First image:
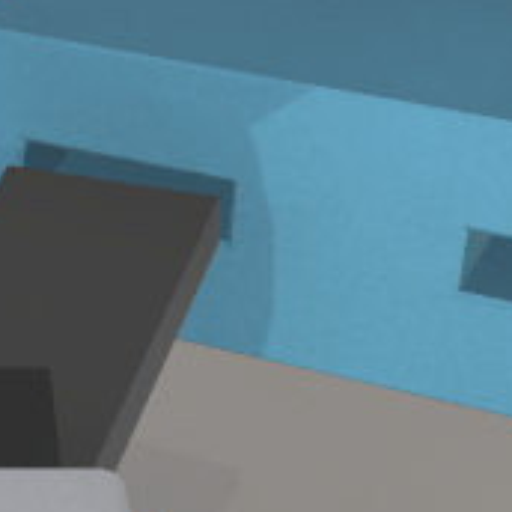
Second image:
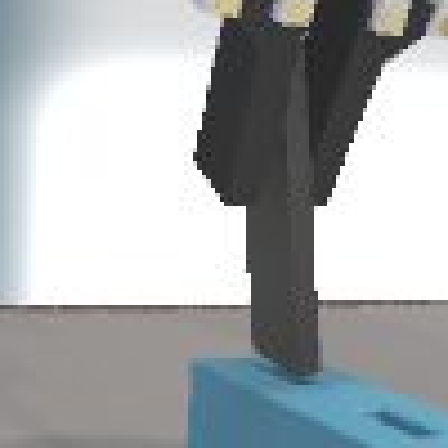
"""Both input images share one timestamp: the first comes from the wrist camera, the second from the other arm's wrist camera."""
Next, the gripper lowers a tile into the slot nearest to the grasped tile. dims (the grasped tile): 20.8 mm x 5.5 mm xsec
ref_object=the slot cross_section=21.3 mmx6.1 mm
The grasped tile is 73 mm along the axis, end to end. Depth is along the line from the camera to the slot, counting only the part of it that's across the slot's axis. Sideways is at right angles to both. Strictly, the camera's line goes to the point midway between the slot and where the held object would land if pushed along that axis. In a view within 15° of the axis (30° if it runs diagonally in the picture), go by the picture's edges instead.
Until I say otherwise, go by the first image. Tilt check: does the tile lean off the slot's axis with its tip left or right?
left

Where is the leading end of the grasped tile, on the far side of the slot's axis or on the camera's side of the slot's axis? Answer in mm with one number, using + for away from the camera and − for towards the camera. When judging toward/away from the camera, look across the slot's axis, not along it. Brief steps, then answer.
The first image: tip at [112, 203], slot at [122, 192]
The second image: tip at [285, 361], slot at [284, 373]
Let g be the gap along the axis, d the offset away from the first image's camera, and s the offset to the right in the first image
s ≈ 0.1 mm
In the first image it looks 1.4 mm out along the axis: 0.53 g + 0.85 d = 1.4
In the second image it looks 2.6 mm out along the axis: 0.98 g + 0.02 d - 0.21 s = 2.6
Solving: g = 2.7 mm, d = 0.0 mm
Answer: 0.0

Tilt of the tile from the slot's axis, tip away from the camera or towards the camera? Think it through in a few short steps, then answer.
If it were straight, the tile would be seen about 33° from end-on
It's seen about 39° from end-on
Its rear end leans 39 - 33 = 6° away from the camera, so its tip points towards the camera
Answer: towards
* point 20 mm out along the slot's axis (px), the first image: [36, 278]
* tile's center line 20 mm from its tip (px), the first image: [46, 331]
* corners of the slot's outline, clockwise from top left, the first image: [22, 142], [230, 184], [225, 243], [20, 200]
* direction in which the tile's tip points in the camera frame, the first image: [0.35, -0.67, 0.65]
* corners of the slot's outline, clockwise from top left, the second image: [249, 363], [272, 362], [321, 382], [297, 384]
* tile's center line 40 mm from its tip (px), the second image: [275, 187]
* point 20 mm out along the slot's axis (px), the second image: [290, 284]
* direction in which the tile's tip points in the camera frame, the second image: [0.08, 0.97, 0.22]
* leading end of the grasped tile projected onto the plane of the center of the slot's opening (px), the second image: [284, 373]
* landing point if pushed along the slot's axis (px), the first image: [123, 192]
